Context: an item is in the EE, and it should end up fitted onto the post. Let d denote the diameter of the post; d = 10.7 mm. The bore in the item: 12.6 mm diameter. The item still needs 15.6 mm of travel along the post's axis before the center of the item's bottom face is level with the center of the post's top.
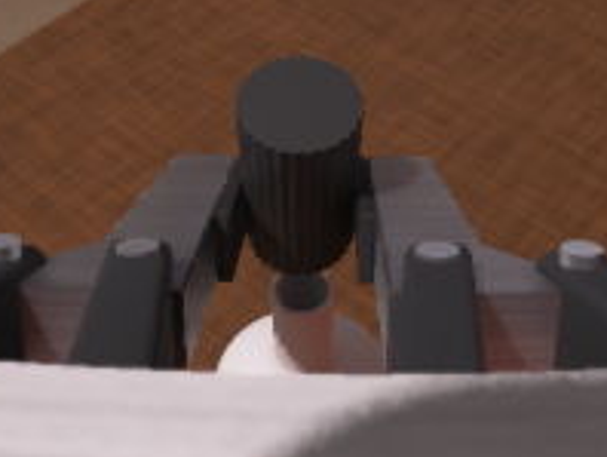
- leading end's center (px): (300, 230)
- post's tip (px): (302, 289)
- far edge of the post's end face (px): (301, 264)
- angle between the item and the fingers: 52°
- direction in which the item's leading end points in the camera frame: [-0.04, 0.62, 0.78]
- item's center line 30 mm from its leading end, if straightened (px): (297, 81)
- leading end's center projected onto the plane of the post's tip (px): (301, 289)
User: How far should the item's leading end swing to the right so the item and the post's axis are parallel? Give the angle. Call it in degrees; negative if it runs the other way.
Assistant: 0
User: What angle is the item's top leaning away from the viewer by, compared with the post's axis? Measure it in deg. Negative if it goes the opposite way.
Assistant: -7
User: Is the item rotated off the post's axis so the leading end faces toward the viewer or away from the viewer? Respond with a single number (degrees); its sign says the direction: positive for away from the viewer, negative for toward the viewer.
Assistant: 7
